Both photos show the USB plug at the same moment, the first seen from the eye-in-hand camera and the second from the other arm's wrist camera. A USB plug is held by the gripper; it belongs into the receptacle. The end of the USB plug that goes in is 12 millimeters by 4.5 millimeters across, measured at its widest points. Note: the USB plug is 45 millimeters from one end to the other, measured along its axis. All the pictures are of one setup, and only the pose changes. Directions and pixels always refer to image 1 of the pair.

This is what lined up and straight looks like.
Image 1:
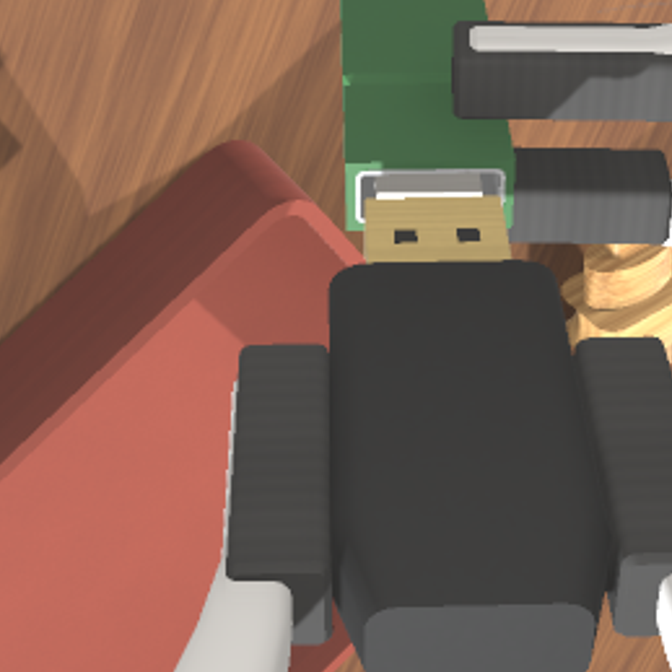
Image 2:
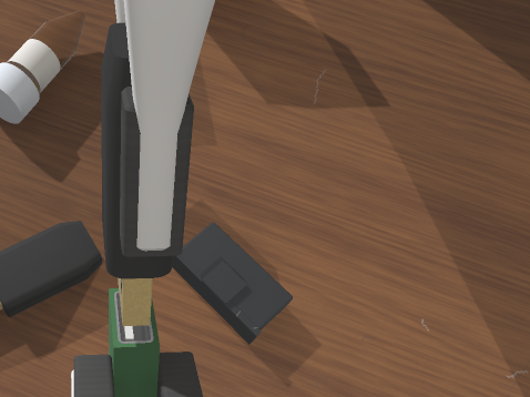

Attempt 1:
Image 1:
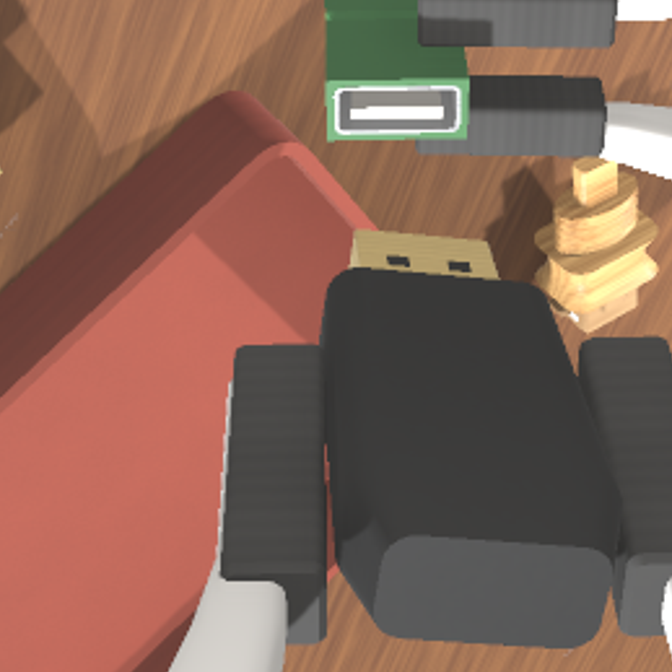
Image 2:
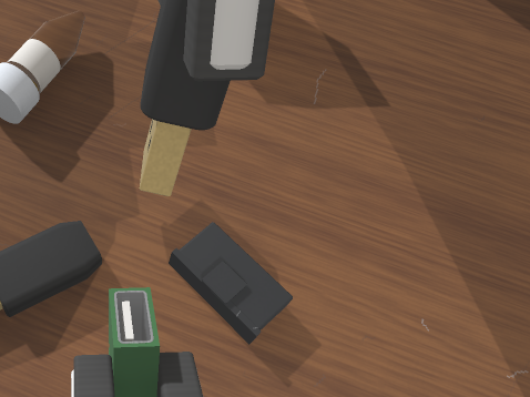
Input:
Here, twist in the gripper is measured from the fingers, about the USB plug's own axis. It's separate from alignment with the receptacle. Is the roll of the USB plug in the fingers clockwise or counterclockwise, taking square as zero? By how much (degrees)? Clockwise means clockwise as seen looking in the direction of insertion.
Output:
8° clockwise
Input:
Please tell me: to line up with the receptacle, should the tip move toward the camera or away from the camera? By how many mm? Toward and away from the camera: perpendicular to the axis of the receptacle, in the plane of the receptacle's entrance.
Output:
2.7 mm away
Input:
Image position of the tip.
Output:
(417, 256)
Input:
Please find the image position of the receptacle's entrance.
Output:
(397, 110)

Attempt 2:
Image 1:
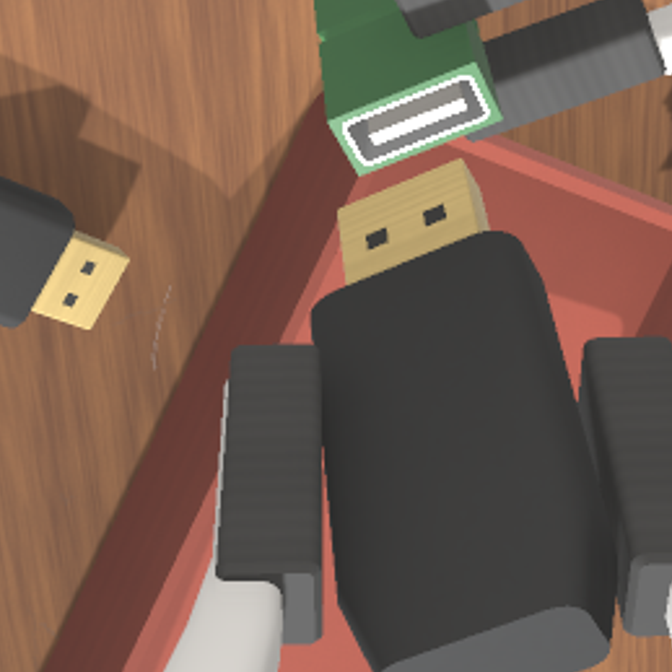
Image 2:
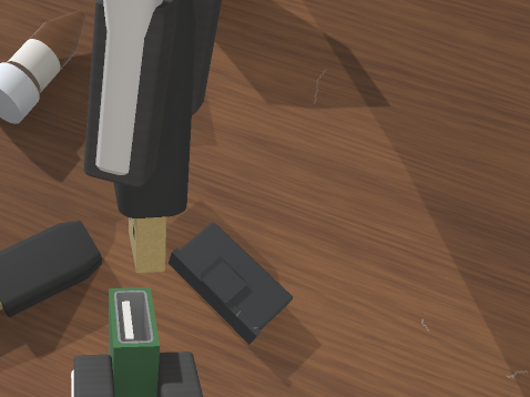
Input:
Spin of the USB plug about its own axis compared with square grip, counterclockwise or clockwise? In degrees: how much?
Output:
25° counterclockwise
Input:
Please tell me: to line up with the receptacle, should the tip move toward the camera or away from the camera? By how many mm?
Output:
1.5 mm away
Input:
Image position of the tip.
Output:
(408, 199)
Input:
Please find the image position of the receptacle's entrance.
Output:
(415, 120)

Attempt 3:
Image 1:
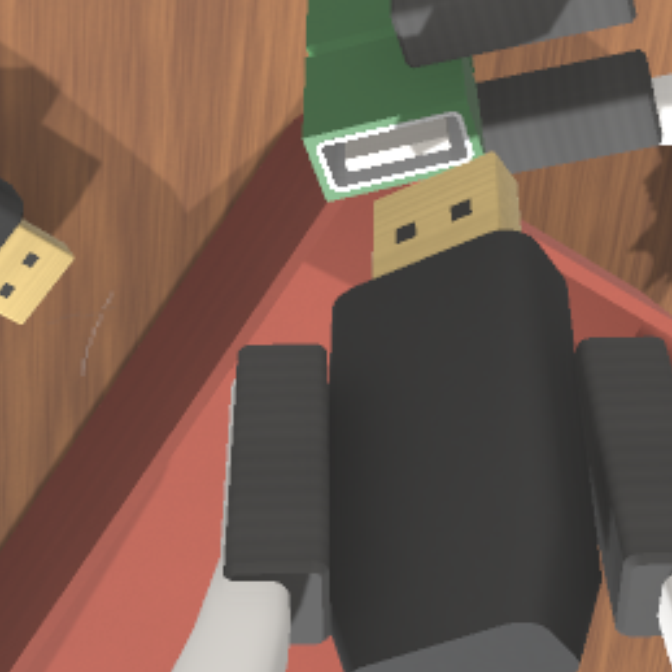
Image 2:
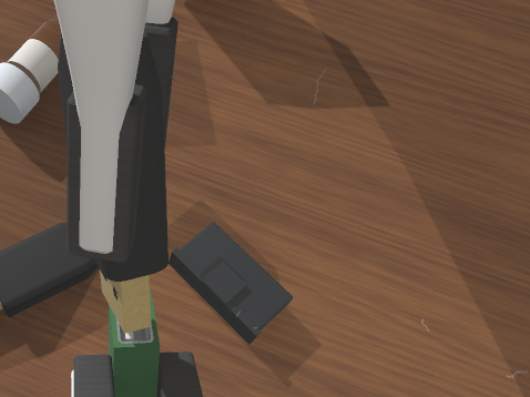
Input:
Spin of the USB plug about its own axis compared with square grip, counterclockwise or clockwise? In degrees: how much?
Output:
31° counterclockwise
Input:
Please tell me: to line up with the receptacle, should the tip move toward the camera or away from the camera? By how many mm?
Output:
0.8 mm toward
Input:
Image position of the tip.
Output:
(444, 191)
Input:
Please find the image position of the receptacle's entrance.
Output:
(395, 152)
